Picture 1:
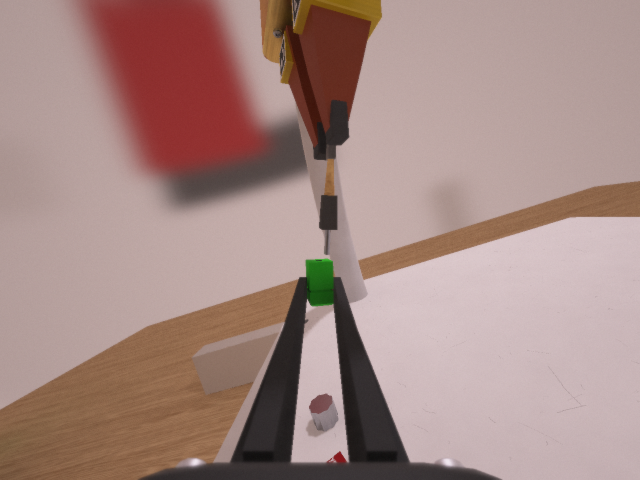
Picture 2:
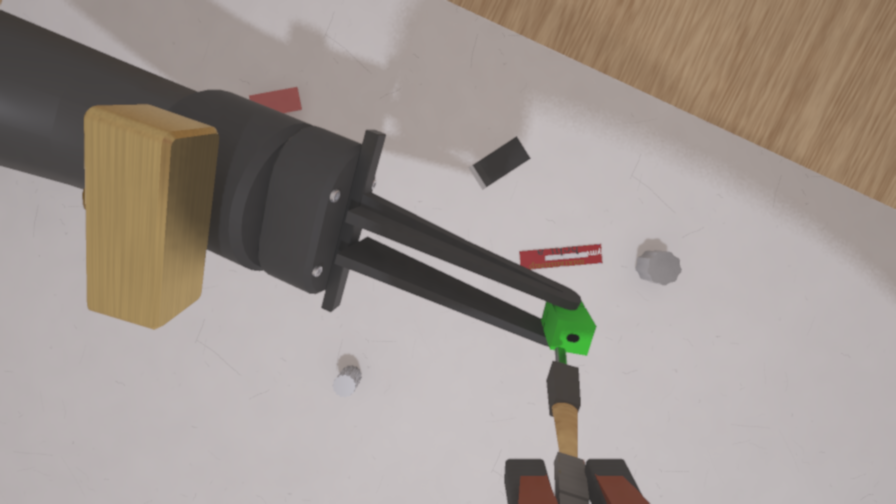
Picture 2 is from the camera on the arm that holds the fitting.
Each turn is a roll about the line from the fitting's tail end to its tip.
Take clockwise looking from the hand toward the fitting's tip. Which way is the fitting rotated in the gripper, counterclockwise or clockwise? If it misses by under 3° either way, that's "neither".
Clockwise
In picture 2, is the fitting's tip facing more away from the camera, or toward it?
Away
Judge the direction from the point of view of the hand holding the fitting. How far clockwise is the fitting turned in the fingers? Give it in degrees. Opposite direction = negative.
9.8
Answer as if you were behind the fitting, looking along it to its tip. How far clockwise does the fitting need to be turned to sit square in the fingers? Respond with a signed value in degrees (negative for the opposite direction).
-9.8
